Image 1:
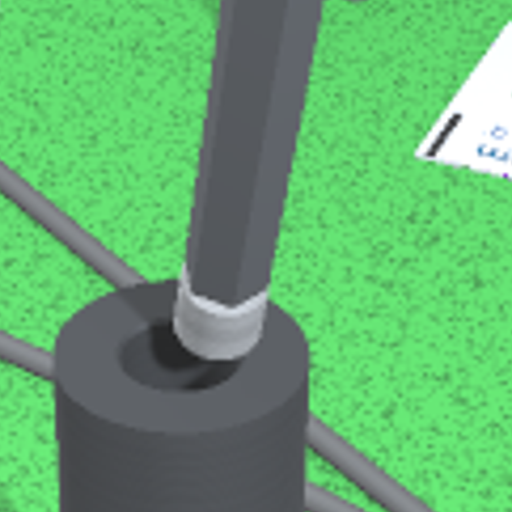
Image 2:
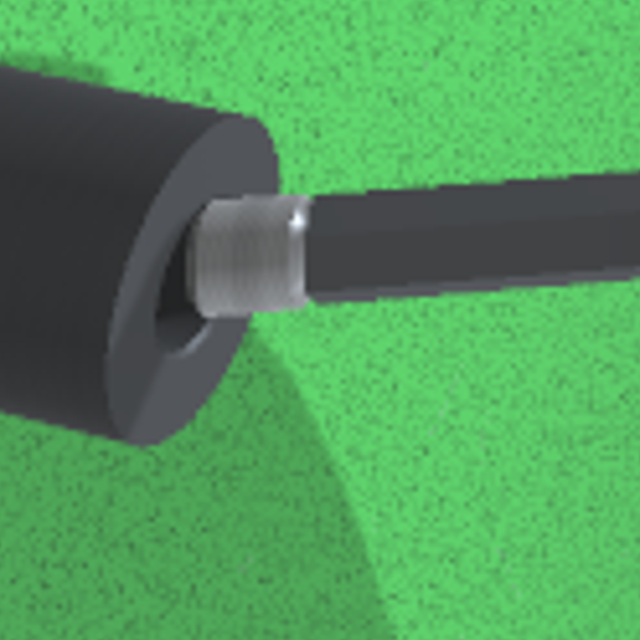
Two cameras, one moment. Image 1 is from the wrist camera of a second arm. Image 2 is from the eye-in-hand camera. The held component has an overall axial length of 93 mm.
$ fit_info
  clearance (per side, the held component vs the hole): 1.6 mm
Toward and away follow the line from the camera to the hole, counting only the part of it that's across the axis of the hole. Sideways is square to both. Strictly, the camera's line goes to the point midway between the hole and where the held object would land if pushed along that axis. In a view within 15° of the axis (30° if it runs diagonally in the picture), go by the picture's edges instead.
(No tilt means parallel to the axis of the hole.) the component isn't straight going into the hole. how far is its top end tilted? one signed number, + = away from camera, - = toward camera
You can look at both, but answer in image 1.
-17°

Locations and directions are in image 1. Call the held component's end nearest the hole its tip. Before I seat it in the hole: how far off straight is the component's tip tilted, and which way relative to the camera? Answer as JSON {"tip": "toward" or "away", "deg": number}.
{"tip": "away", "deg": 17}

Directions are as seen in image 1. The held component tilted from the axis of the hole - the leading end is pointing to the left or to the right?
left

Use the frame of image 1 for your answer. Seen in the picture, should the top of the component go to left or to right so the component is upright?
left

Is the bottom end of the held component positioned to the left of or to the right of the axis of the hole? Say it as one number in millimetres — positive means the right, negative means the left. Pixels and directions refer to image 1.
3.5

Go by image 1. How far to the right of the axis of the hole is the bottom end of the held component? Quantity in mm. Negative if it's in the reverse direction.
3.5

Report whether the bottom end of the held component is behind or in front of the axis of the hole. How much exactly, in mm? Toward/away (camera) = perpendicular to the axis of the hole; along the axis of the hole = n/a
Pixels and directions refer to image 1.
2.1 mm behind

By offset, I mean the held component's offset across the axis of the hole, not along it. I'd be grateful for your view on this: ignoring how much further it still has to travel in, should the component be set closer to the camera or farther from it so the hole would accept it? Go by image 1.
closer
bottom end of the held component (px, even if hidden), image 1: [216, 330]
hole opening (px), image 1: [181, 353]
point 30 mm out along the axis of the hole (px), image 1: [179, 86]
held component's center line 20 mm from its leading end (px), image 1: [238, 200]
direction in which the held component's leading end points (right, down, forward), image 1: [-0.08, 0.54, 0.84]
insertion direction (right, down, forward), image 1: [0.01, 0.77, 0.64]
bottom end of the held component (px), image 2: [197, 259]
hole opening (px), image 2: [200, 275]
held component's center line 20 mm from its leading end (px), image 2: [449, 239]
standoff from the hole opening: 1.2 mm
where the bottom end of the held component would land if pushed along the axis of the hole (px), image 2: [184, 256]
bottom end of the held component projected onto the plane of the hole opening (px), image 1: [216, 340]

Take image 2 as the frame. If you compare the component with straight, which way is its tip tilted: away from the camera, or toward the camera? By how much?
Toward the camera, 9 degrees
